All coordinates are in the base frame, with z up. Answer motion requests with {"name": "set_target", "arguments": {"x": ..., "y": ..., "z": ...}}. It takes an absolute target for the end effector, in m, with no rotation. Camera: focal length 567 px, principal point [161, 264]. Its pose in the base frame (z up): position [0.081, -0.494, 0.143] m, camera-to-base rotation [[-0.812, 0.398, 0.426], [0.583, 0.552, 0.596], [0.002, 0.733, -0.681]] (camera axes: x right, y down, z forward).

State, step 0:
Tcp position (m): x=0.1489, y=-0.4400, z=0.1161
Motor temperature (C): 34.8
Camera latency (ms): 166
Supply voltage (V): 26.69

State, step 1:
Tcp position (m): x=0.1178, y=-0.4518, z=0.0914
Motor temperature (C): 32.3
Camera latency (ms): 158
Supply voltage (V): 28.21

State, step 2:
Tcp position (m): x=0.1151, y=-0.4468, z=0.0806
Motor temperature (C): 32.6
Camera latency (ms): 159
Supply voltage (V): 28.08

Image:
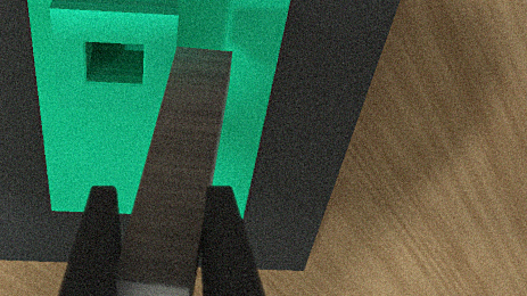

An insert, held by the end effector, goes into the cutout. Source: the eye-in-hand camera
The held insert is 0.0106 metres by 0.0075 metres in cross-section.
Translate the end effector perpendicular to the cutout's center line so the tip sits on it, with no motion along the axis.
{"name": "set_target", "arguments": {"x": 0.1299, "y": -0.4561, "z": 0.0806}}
